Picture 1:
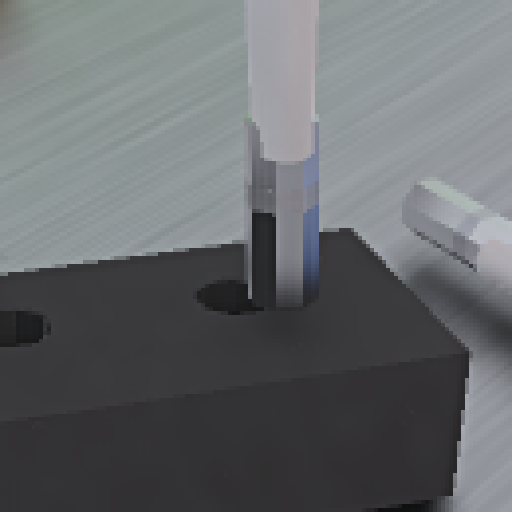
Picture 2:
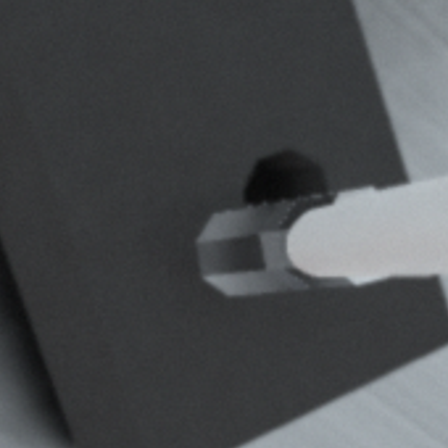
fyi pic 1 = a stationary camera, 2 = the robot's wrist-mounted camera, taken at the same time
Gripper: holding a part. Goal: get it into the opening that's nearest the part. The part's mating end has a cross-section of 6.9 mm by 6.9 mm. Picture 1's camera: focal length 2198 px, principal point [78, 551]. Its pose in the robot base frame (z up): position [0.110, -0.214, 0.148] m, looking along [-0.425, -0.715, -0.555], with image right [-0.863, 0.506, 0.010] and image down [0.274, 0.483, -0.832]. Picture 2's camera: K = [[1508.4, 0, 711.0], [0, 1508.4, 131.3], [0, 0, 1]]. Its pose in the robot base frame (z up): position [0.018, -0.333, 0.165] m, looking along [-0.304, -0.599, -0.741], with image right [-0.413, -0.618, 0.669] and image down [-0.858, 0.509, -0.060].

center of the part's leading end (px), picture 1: [282, 298]
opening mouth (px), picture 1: [234, 295]
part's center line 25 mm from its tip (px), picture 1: [281, 63]
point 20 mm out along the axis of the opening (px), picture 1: [243, 120]
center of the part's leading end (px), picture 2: [235, 252]
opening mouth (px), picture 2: [288, 196]
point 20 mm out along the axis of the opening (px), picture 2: [405, 189]
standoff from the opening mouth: 3.1 mm
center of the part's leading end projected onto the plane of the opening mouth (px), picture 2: [219, 252]
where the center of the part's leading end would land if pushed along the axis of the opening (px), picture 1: [281, 324]
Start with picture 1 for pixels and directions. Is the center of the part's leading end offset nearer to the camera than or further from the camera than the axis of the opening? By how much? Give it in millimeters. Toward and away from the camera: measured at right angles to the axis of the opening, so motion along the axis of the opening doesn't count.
nearer, 6.0 mm
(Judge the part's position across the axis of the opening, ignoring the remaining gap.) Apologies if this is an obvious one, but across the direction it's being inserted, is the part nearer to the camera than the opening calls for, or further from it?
nearer
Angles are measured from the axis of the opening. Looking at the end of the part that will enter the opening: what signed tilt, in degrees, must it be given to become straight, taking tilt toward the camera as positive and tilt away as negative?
-4°
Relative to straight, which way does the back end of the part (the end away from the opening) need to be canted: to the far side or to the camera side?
Camera side
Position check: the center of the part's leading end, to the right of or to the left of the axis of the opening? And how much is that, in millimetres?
right, 5.1 mm
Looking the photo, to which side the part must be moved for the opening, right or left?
Left
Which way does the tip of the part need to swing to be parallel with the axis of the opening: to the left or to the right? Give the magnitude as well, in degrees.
left, 4 degrees
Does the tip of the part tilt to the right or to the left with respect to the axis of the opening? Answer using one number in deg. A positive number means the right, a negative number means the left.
4
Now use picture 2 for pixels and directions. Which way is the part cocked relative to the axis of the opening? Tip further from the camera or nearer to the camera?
nearer
